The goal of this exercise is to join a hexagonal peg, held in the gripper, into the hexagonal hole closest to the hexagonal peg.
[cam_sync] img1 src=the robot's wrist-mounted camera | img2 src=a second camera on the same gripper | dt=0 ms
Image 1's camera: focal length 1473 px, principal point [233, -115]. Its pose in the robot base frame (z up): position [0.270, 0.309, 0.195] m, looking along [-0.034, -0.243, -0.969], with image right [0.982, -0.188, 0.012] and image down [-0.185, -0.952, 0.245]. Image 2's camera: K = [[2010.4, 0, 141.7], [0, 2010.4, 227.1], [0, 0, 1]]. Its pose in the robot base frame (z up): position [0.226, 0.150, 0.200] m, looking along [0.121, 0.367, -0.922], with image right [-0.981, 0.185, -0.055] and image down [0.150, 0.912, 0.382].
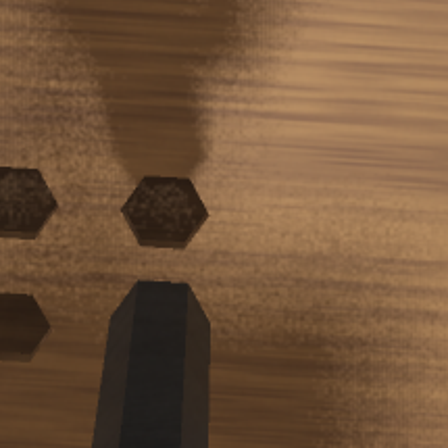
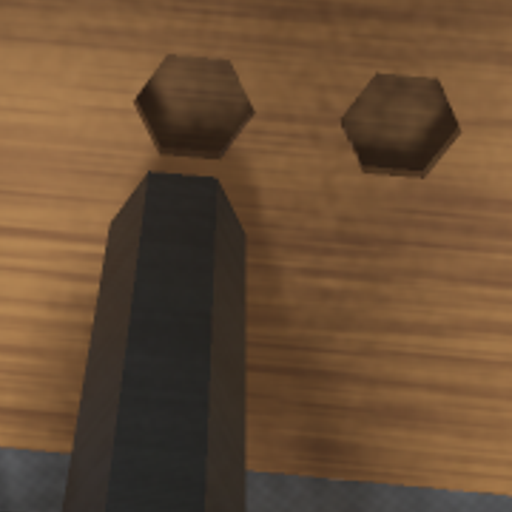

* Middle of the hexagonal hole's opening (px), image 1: [164, 212]
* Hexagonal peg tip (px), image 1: [160, 320]
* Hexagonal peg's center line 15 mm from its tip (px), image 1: [154, 392]
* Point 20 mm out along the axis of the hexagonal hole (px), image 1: [159, 284]
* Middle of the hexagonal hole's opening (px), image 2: [193, 107]
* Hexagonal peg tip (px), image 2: [177, 229]
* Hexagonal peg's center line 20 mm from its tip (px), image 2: [170, 324]
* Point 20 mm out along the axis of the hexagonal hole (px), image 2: [187, 176]
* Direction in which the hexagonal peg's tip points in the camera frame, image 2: [0.05, -0.38, 0.92]
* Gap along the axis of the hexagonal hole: 30.5 mm
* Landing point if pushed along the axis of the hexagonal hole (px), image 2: [189, 116]
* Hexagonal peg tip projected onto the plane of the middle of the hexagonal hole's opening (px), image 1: [168, 206]
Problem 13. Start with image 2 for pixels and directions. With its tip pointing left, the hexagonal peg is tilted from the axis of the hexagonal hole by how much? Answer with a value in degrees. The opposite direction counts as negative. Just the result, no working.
0
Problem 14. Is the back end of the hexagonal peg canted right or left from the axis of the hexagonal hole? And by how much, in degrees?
0°
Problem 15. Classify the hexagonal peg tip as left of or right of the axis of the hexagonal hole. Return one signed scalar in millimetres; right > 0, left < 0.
-0.4
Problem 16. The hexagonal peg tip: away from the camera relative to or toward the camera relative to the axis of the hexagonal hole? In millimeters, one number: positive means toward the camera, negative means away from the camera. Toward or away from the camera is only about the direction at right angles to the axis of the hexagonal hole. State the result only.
-1.0
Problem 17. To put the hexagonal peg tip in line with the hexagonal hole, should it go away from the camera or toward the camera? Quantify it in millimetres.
Toward, 1.0 mm
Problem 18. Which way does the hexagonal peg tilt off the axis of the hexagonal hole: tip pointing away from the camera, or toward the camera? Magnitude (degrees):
0°
